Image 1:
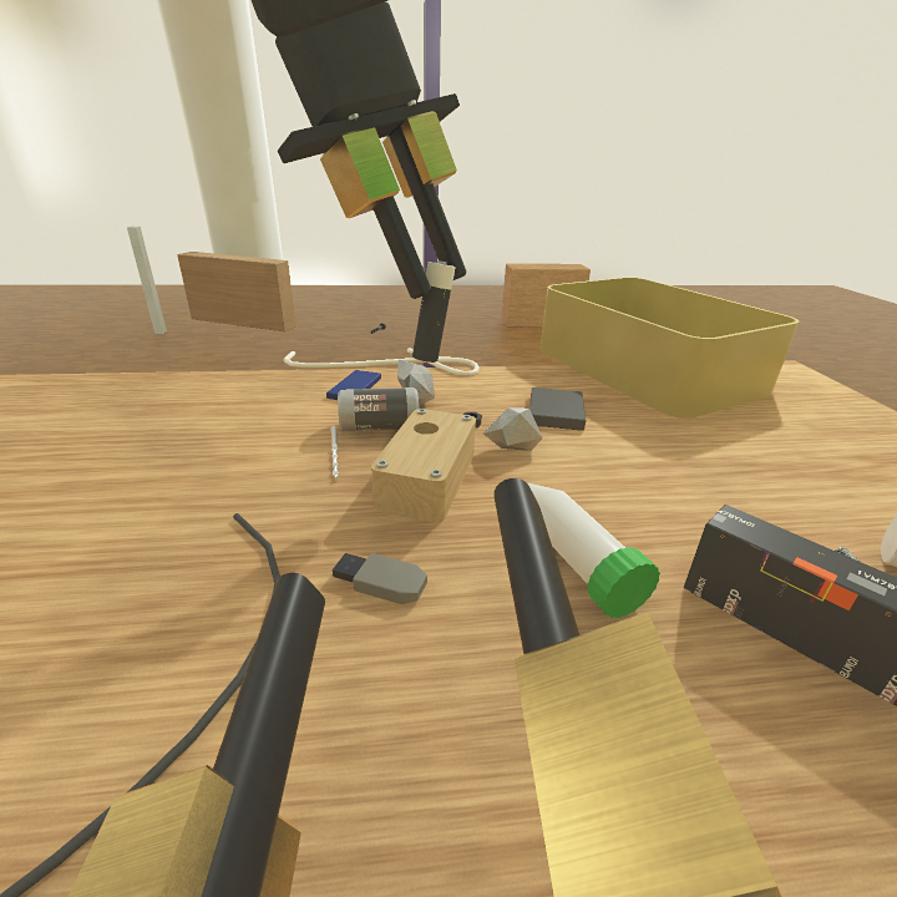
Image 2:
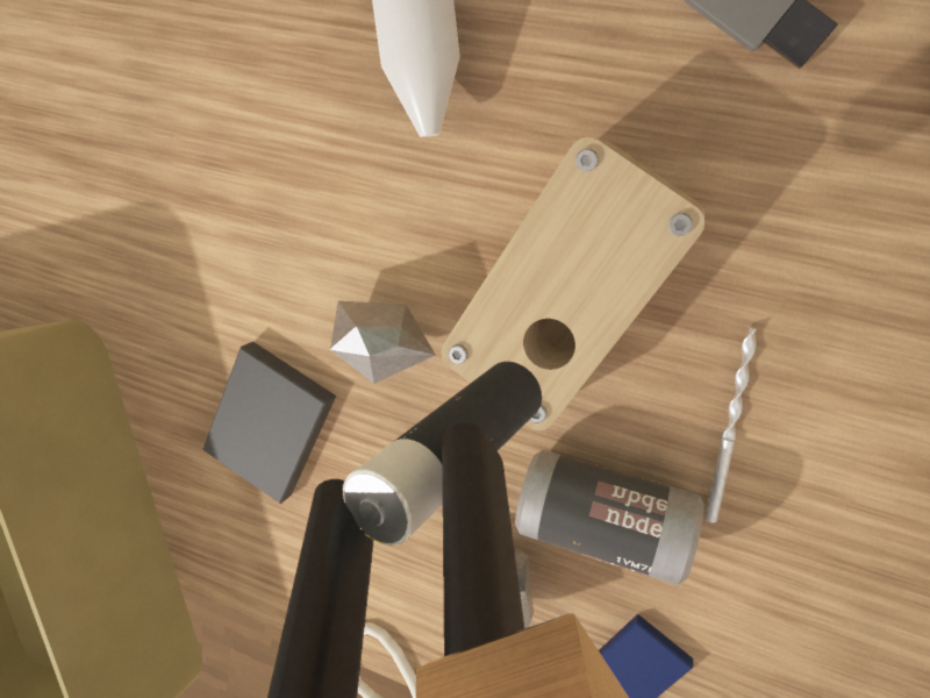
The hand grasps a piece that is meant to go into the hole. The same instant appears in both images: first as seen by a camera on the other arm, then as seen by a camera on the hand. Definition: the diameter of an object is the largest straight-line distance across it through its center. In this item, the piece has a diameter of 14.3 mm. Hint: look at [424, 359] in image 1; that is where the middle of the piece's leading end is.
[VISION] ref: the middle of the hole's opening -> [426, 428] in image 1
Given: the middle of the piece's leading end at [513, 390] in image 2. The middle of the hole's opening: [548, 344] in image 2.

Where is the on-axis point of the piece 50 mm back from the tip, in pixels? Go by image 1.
[441, 263]
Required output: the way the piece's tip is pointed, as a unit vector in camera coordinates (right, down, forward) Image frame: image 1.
[-0.19, 0.92, 0.34]
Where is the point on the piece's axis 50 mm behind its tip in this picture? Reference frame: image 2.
[375, 509]
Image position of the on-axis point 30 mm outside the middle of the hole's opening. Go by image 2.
[522, 375]
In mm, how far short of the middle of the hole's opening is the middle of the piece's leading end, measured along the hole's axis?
43.0 mm
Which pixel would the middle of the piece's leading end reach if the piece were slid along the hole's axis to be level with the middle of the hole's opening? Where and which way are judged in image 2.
[553, 342]
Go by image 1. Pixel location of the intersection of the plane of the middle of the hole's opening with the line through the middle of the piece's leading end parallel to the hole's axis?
[424, 428]
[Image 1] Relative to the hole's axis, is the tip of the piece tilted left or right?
left
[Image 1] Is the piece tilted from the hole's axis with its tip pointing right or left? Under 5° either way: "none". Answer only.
left
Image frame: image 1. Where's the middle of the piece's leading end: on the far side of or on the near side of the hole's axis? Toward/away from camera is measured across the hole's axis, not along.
near side
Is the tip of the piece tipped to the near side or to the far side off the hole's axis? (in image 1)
near side
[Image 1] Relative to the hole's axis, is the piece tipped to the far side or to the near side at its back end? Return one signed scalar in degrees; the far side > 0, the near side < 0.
+10
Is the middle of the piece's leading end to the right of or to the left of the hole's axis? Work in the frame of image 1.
left
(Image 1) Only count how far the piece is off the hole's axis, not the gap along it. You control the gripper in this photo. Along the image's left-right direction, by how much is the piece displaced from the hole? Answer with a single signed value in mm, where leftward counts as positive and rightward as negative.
+1.0 mm
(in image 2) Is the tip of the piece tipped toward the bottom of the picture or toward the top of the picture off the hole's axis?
up
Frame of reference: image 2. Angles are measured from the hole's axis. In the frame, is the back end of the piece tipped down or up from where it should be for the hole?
down
